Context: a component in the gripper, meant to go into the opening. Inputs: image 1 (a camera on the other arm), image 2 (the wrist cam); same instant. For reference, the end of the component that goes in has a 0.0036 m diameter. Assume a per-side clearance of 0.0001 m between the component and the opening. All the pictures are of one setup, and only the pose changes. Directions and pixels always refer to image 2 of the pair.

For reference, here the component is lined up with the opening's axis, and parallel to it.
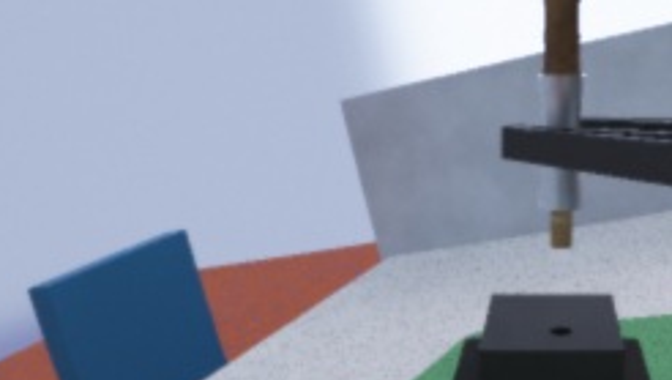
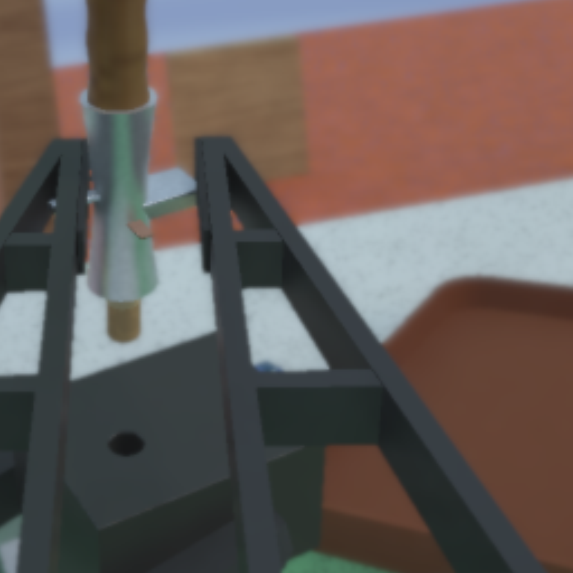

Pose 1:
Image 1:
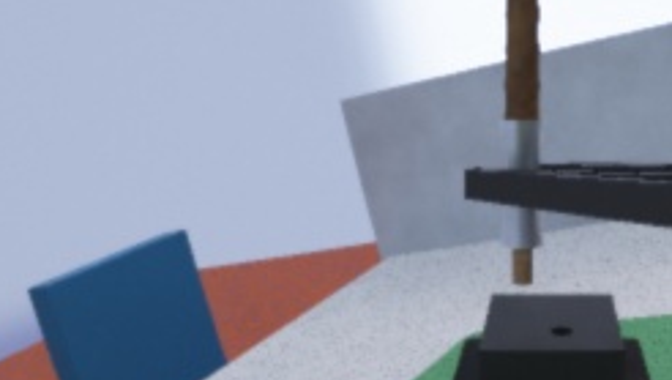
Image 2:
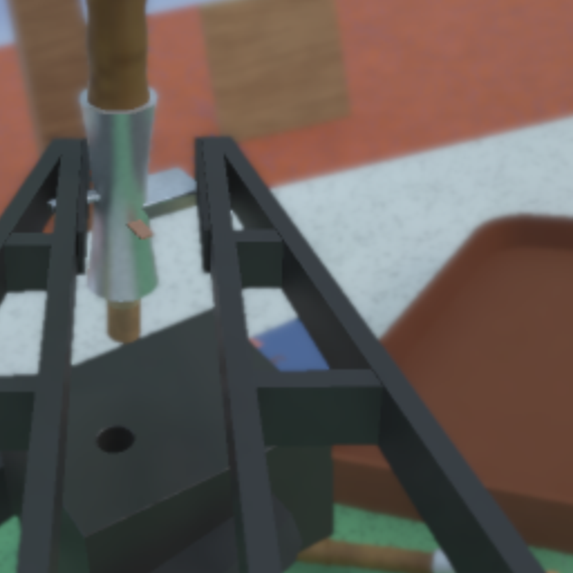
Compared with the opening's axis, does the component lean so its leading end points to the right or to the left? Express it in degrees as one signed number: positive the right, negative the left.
-4
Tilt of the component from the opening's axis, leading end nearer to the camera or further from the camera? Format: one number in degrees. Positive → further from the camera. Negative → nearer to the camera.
-2
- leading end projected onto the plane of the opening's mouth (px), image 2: [129, 383]

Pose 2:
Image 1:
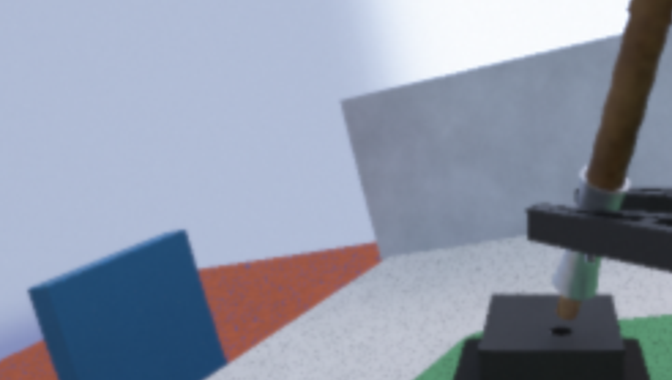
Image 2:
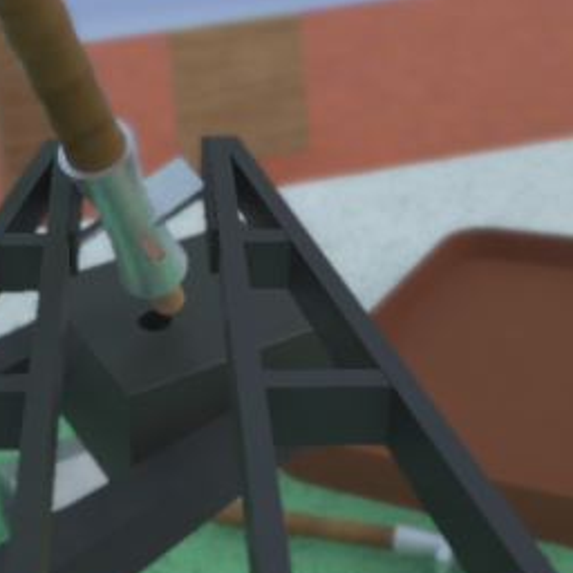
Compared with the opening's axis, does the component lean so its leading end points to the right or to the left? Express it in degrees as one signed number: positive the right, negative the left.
15
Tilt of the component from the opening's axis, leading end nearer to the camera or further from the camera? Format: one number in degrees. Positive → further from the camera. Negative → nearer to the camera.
22
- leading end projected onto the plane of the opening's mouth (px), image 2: [169, 320]

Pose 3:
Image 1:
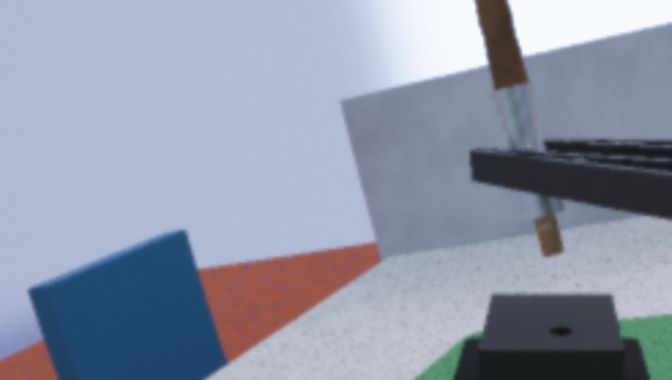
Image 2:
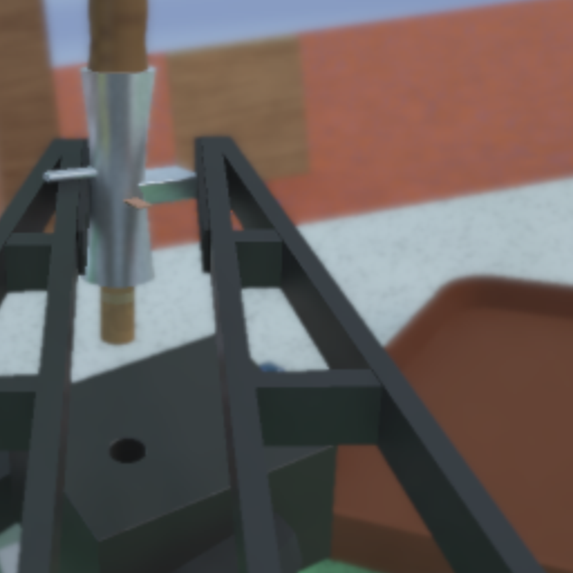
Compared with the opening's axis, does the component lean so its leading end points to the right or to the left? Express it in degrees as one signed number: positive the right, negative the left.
-1
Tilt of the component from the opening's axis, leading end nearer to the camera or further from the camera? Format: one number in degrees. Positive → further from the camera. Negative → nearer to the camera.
-16
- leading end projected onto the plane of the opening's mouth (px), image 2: [120, 443]
